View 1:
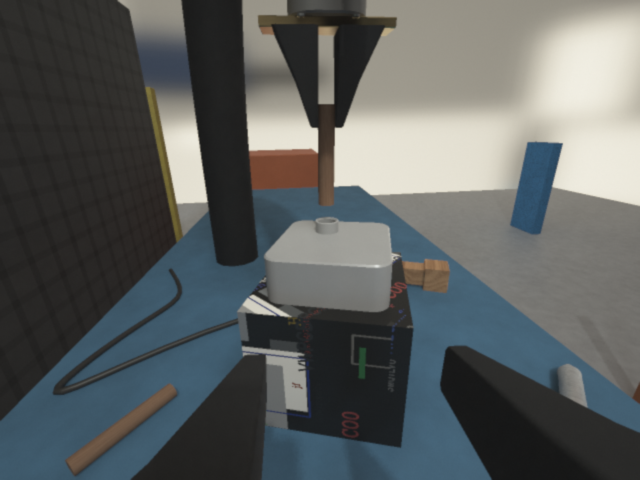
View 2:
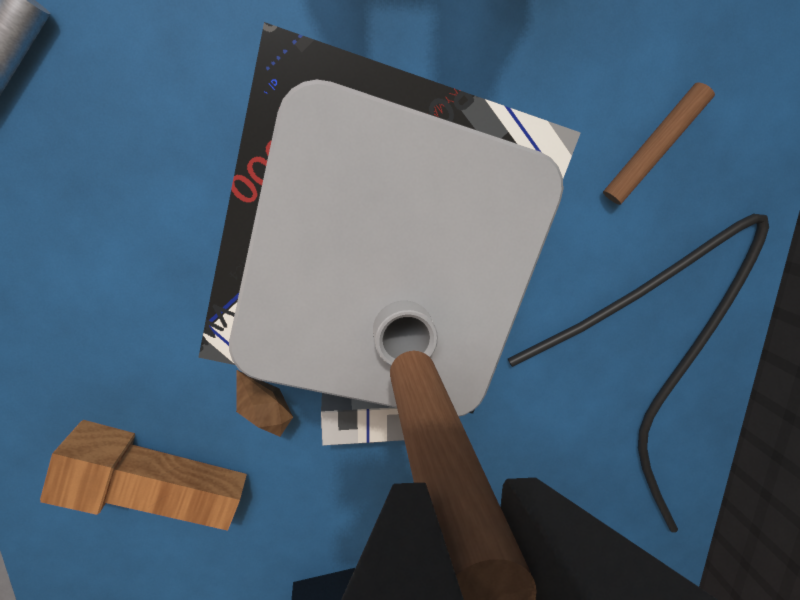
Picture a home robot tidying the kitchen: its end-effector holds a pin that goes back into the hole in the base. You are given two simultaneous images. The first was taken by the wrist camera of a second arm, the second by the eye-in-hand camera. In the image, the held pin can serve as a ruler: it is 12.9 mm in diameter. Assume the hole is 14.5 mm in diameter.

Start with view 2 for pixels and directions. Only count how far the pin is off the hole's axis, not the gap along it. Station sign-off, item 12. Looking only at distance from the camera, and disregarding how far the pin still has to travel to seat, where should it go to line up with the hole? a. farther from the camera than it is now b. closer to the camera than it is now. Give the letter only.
b
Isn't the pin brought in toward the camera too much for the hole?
No
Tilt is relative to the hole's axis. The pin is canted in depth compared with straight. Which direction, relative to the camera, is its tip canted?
Away from the camera
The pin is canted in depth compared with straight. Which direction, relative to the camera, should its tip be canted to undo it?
Toward the camera
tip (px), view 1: x=326, y=203
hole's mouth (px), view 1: x=326, y=220
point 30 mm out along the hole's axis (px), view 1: x=326, y=183
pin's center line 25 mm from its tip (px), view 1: x=326, y=173
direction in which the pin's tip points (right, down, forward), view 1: [0.01, 0.92, 0.40]
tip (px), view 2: x=412, y=372
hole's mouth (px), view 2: x=406, y=340
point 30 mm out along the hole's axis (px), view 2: x=423, y=389
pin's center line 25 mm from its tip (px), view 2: x=427, y=415
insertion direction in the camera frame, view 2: [-0.12, -0.32, 0.94]
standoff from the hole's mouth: 12.8 mm
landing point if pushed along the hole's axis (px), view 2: x=406, y=353
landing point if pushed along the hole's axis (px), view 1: x=326, y=218
